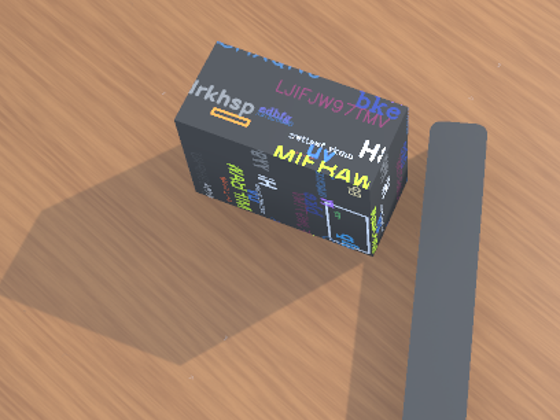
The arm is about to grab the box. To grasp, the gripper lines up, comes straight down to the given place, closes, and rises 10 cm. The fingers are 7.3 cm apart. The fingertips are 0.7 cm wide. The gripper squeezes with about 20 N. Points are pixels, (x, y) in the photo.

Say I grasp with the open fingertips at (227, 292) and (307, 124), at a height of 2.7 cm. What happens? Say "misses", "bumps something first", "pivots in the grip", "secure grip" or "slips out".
bumps something first
